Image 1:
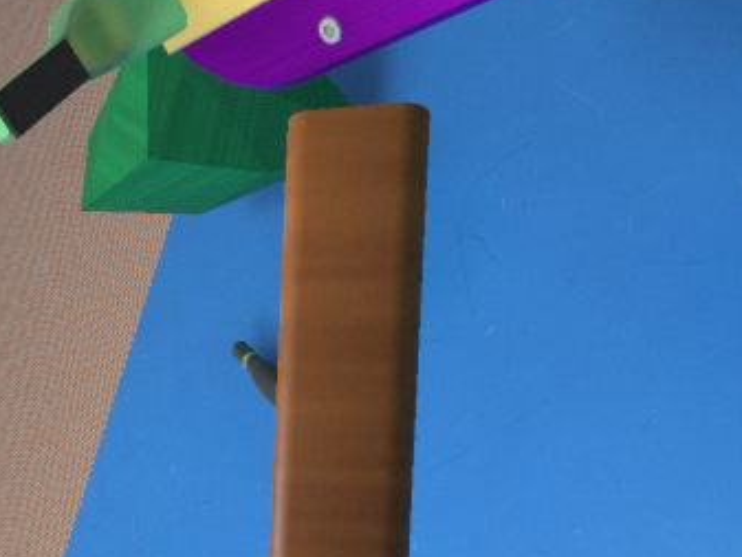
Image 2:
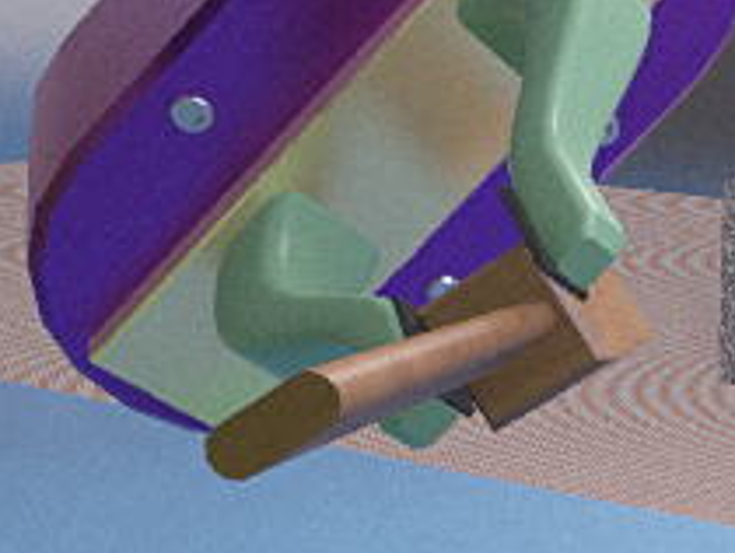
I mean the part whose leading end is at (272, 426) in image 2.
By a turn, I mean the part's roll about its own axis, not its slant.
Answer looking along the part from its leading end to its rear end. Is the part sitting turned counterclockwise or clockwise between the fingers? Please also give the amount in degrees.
clockwise, 12°
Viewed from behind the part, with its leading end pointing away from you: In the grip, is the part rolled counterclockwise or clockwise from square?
counterclockwise
